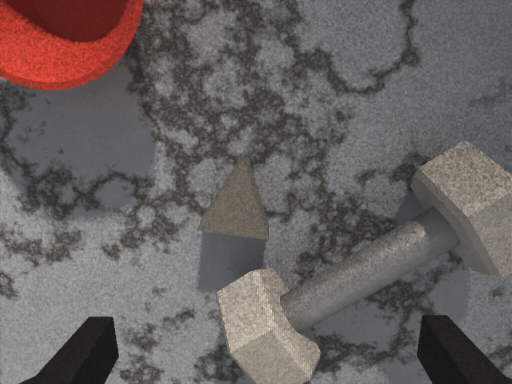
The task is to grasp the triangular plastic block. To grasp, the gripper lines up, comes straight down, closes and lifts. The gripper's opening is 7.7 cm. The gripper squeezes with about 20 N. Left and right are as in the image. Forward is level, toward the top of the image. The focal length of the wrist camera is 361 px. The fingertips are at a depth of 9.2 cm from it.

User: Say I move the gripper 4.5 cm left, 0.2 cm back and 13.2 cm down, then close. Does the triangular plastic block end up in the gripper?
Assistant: No.
